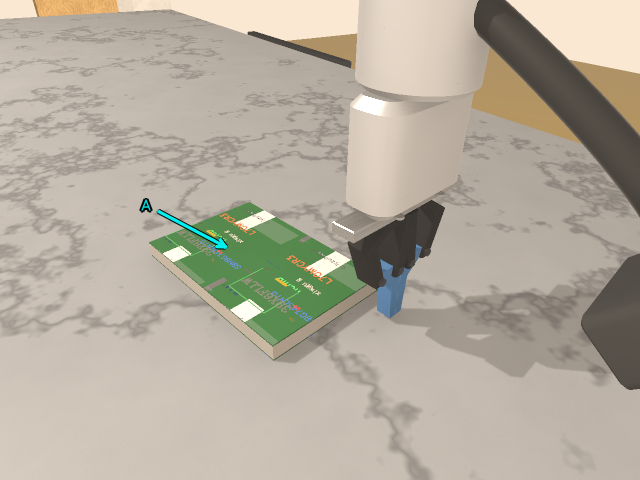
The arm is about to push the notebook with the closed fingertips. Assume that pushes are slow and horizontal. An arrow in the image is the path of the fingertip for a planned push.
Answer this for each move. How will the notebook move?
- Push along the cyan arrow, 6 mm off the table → It slides along with almost no turn.
